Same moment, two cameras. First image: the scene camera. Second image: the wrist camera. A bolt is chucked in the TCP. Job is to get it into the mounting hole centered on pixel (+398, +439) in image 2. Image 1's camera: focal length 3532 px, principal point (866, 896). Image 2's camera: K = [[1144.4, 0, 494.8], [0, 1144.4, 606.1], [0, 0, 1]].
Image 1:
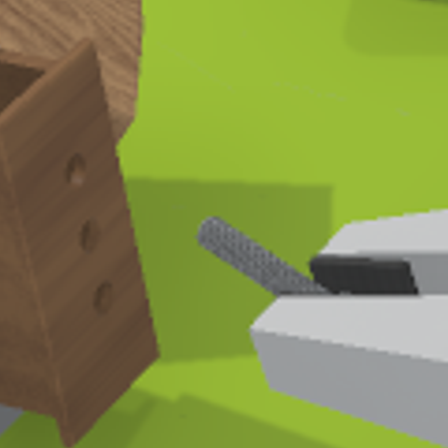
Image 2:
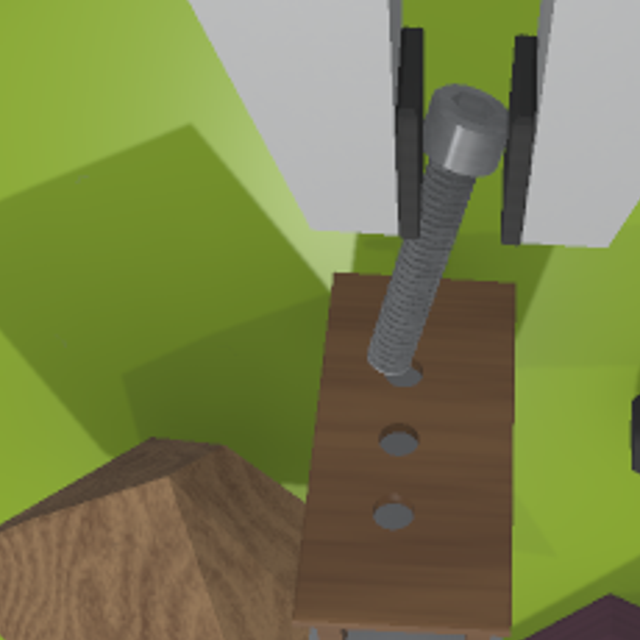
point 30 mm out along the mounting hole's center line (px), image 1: (265, 275)
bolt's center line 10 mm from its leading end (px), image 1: (257, 263)
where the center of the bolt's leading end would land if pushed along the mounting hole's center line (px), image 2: (391, 472)
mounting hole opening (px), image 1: (90, 235)
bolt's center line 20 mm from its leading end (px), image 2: (440, 204)

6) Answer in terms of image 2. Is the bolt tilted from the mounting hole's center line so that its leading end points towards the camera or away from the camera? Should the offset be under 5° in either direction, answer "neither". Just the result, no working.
towards

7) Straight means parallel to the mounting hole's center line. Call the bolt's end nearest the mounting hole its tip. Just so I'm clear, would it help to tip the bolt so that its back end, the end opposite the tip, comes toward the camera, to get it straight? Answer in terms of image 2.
Yes

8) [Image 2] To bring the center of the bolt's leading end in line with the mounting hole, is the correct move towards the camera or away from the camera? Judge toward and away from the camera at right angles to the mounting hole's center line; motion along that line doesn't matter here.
away

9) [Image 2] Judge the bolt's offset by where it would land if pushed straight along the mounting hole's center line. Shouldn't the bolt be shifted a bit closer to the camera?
No
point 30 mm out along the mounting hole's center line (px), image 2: (395, 265)

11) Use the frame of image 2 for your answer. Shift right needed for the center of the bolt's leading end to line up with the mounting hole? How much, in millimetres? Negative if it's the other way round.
1.1
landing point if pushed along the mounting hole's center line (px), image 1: (85, 203)
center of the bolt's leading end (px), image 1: (208, 230)

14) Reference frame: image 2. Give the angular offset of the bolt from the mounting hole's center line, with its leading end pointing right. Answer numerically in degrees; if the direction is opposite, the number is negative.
-16

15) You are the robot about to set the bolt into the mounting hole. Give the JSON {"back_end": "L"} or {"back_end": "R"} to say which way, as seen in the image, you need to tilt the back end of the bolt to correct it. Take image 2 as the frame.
{"back_end": "L"}
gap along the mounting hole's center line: 20.9 mm
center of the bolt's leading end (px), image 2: (387, 361)

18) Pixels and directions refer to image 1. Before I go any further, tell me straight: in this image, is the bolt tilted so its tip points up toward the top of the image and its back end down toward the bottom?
Yes
